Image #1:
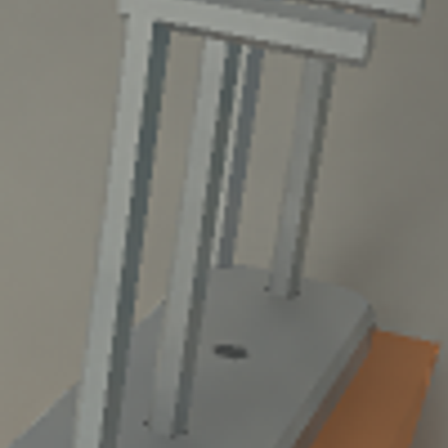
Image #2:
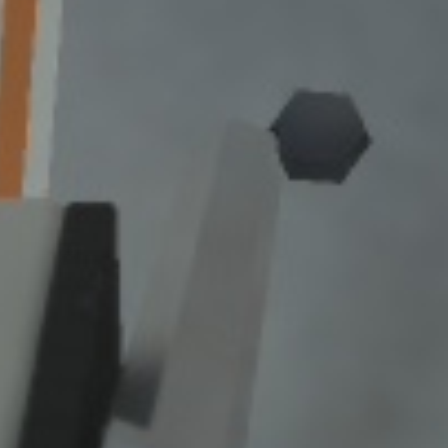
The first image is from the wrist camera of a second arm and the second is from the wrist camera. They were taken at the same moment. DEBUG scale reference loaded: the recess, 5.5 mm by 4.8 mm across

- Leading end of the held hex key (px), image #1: (216, 264)
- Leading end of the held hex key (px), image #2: (236, 162)
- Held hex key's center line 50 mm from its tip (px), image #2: (179, 422)

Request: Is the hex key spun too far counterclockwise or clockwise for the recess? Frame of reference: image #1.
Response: Clockwise
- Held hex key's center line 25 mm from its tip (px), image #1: (243, 81)
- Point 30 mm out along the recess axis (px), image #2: (309, 253)
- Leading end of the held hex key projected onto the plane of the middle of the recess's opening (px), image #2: (245, 123)
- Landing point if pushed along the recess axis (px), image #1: (204, 344)
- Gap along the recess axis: 11.7 mm

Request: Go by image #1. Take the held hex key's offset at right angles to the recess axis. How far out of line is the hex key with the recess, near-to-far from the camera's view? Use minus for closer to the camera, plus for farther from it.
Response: +1.2 mm

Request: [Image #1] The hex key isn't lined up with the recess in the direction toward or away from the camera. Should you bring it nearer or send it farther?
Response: Nearer
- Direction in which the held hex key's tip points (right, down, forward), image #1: [-0.14, 0.93, 0.34]
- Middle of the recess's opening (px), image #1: (231, 351)
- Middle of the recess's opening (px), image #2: (319, 136)

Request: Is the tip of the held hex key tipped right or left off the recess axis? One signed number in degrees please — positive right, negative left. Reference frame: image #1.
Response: 0.0
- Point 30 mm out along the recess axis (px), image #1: (263, 138)
